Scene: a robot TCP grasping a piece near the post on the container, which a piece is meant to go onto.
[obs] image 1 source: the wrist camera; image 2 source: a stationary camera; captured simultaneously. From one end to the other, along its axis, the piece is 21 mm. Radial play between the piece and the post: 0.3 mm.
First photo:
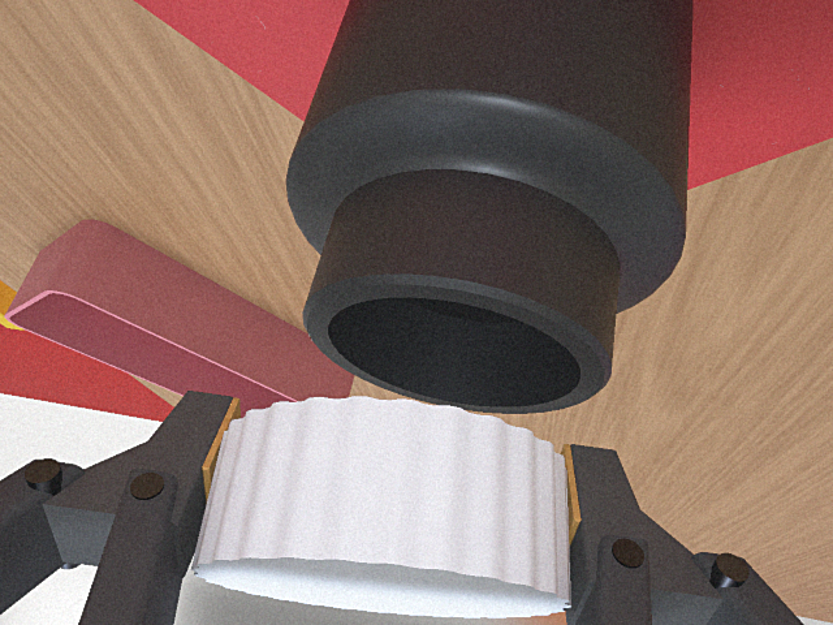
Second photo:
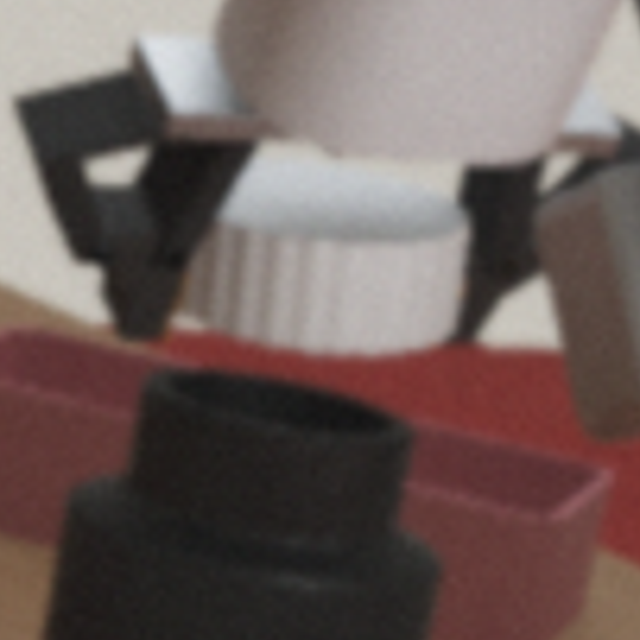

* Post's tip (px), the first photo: x=451, y=360
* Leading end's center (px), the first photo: x=394, y=463
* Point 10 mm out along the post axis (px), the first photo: x=440, y=415
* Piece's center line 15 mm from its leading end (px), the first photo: x=385, y=555
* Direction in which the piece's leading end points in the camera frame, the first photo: [0.08, -0.86, 0.50]
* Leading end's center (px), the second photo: x=306, y=305
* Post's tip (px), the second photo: x=280, y=402
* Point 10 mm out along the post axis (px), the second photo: x=290, y=351
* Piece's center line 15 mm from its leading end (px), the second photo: x=315, y=229
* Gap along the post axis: 1.75 cm
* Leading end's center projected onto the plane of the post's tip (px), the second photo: x=290, y=394
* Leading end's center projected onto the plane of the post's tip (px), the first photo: x=415, y=368

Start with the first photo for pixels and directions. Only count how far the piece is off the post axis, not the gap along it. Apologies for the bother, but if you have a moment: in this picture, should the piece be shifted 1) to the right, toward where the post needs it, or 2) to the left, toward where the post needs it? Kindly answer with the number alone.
1

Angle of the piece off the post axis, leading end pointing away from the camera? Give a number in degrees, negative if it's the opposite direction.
4

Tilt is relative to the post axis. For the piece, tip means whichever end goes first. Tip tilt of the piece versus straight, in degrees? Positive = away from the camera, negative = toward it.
+4°

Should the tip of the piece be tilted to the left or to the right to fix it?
The tip should be tilted to the right.

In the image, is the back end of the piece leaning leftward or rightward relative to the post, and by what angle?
Rightward, 7°

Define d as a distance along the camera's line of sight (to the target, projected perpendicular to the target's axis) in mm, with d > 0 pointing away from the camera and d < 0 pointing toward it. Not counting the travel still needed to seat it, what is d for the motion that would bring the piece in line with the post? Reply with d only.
-7.5

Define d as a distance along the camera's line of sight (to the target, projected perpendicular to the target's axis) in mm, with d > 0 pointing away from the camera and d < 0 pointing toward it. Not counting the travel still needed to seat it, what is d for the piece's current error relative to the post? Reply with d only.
7.5

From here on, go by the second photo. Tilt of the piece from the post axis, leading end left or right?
Right

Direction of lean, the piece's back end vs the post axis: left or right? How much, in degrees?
4° left
